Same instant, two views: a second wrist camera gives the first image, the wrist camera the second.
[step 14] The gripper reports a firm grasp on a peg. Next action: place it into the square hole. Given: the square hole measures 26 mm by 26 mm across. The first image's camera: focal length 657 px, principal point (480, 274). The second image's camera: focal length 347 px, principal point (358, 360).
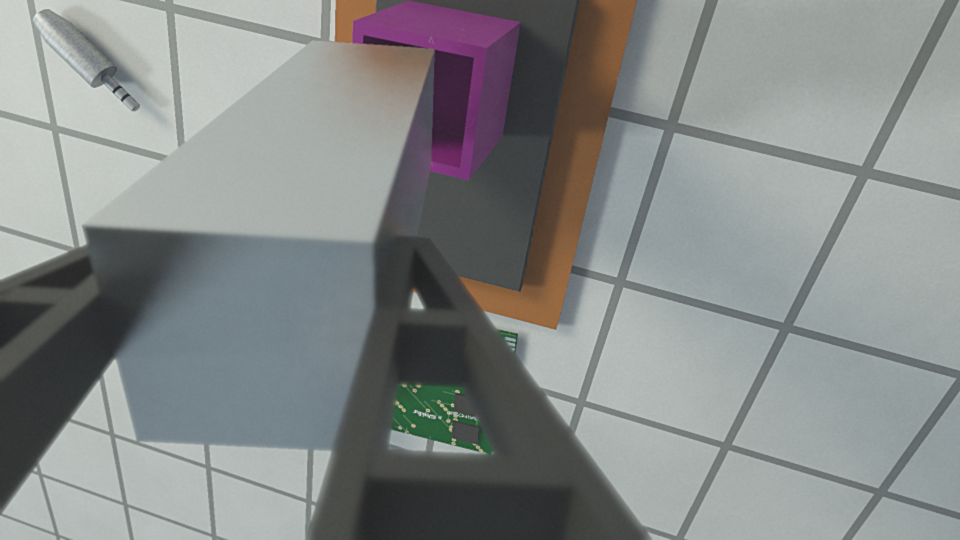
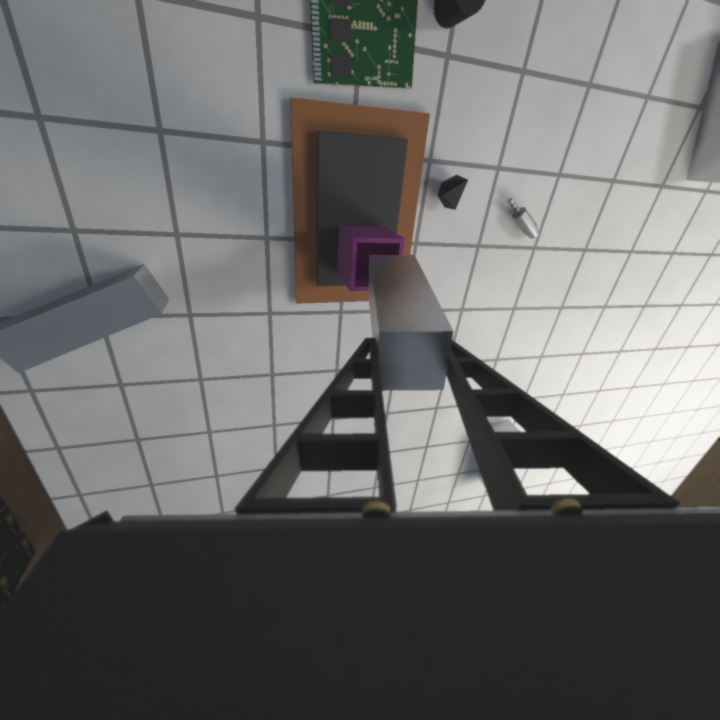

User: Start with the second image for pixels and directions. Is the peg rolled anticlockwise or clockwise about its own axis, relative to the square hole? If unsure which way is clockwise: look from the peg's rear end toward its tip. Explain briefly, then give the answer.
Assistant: Across its tip, its midline runs from (368, 277) to (412, 276)
Matched to the square hole, that would run from (368, 275) to (412, 278)
So it's rolled about 4° anticlockwise
Answer: Anticlockwise

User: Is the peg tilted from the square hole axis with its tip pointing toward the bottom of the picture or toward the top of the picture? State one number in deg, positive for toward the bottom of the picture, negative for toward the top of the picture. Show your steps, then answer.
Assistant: Tip at (390, 276)
50 mm back along its center line: (400, 315)
If it were straight, that would be at (428, 311)
The difference has a component of 2.3 px toward the bottom of the picture
At about 2.08 px/mm, that's 2.3 / 2.08 = 1.1 mm
Its rear end leans asin(1.1 / 50) = 1° that way, so its tip points toward the top of the picture
Answer: -1

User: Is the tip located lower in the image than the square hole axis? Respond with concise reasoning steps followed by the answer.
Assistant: Tip at (390, 276), square hole at (377, 265)
Gap along the axis ≈ 14.2 mm
Pushed straight in, it lands at (382, 269)
Its miss has a component of 4.6 px toward the bottom of the picture
Scale that way ≈ 1.67 px/mm
Offset = 4.6 / 1.67 = 2.8 mm
Answer: Yes

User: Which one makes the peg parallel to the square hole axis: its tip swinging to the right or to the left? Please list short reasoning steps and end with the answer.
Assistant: Tip at (390, 276)
50 mm back along its center line: (400, 315)
If it were straight, that would be at (428, 311)
The difference has a component of 26.4 px to the left
At about 2.09 px/mm, that's 26.4 / 2.09 = 12.6 mm
Its rear end leans asin(12.6 / 50) = 15° that way, so its tip points to the right
Answer: Left
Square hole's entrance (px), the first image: (413, 103)
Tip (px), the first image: (374, 105)
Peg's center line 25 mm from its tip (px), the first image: (354, 142)
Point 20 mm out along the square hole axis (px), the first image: (380, 128)
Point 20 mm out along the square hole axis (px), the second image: (388, 275)
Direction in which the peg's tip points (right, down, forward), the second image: [-0.01, -0.54, 0.84]
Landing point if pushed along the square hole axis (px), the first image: (398, 89)
